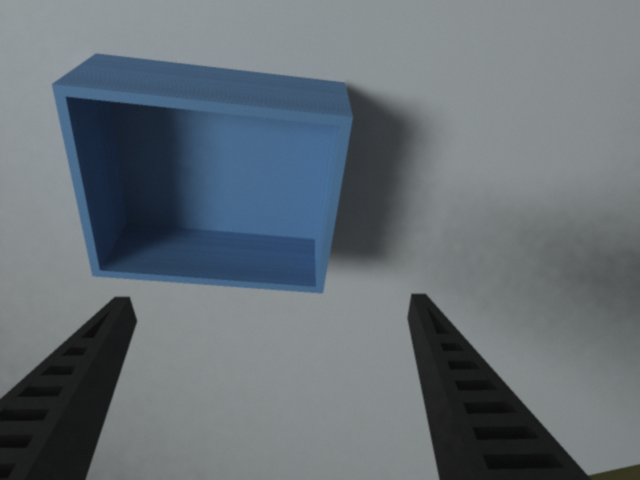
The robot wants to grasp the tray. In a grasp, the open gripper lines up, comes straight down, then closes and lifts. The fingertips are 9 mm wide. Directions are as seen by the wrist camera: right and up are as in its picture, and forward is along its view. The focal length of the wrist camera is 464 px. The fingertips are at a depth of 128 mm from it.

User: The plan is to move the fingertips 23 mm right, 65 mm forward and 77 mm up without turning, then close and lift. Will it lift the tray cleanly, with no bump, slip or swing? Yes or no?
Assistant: No
